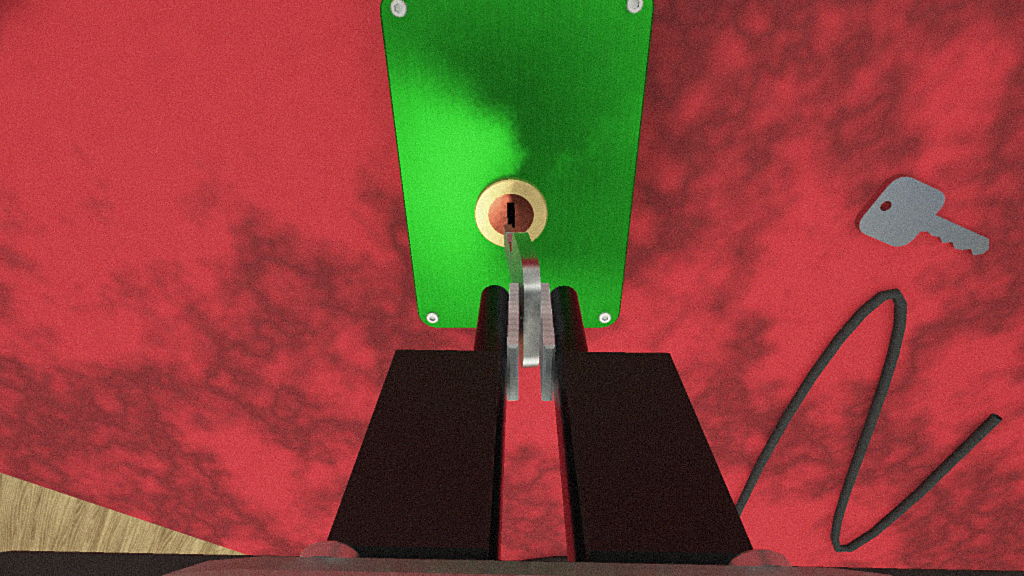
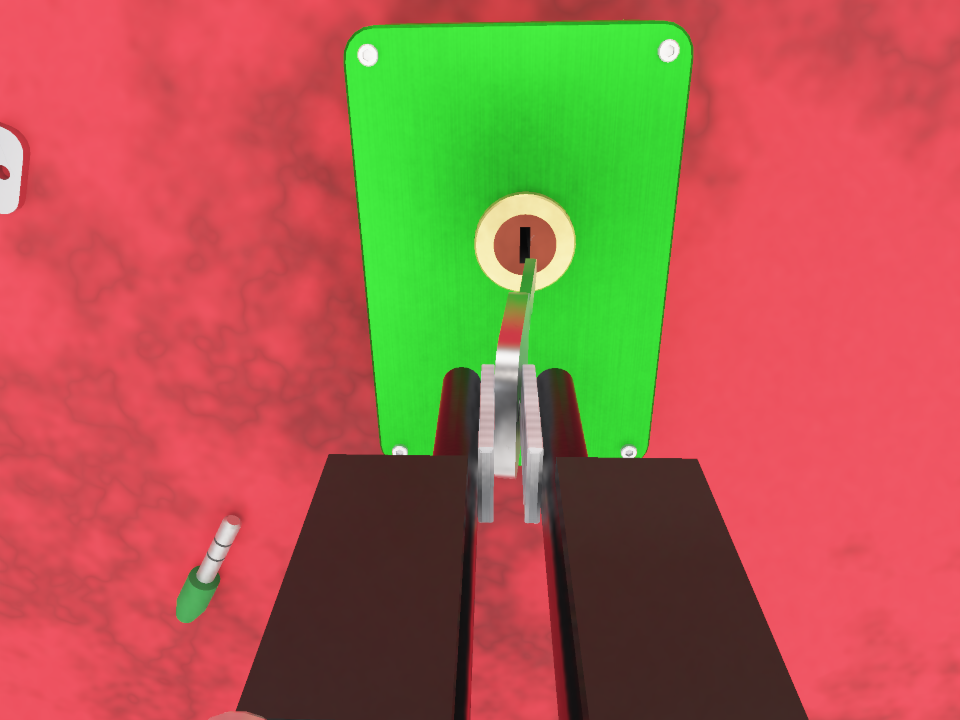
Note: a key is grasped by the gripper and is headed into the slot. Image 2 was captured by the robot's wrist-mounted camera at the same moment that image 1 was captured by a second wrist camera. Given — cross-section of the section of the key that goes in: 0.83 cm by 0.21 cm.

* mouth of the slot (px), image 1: (511, 215)
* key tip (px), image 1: (507, 232)
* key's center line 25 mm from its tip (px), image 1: (516, 266)
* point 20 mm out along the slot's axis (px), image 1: (509, 243)
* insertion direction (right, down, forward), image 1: [0.02, -0.50, 0.87]
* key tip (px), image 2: (531, 271)
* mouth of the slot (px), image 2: (524, 245)
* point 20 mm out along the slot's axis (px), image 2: (528, 275)
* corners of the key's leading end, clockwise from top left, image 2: (526, 265), (536, 265), (536, 276), (526, 276)
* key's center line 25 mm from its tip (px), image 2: (521, 330)
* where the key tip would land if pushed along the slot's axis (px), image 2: (528, 249)
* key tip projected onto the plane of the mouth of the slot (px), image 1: (508, 212)

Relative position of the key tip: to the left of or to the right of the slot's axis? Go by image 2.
right

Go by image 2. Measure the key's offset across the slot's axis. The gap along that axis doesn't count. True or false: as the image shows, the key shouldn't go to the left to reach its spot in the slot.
False

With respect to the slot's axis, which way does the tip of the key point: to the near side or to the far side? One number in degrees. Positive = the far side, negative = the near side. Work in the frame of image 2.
-5

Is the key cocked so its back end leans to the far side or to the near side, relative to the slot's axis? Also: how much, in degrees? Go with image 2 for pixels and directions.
far side, 5°

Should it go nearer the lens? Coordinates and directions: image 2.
Yes

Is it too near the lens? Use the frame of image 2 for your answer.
No

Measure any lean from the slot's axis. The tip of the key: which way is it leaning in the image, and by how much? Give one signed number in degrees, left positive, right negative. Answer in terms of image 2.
-7°
